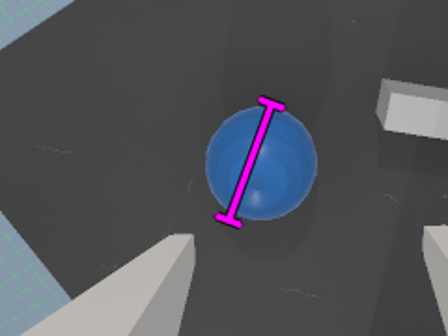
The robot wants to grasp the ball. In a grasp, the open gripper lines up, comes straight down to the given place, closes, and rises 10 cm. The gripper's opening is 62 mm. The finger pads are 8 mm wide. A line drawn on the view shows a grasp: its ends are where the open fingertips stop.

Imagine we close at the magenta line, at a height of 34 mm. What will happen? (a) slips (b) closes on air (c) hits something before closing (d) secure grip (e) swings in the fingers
d
